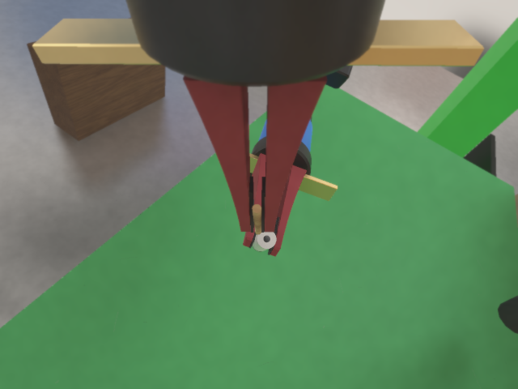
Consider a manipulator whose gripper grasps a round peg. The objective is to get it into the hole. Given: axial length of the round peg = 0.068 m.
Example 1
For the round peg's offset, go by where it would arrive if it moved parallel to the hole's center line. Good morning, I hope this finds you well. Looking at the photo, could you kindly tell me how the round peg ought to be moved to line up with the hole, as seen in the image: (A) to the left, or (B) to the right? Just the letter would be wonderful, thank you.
B
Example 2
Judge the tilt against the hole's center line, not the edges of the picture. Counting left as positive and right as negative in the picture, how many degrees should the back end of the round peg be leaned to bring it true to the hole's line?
-10°
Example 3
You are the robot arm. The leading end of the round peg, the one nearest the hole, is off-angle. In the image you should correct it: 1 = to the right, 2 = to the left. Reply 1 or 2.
2
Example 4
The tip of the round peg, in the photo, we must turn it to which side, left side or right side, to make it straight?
left
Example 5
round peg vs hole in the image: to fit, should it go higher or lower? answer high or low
low
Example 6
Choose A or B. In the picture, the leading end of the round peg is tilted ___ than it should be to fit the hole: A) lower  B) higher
A
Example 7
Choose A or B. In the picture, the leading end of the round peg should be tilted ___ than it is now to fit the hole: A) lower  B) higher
B
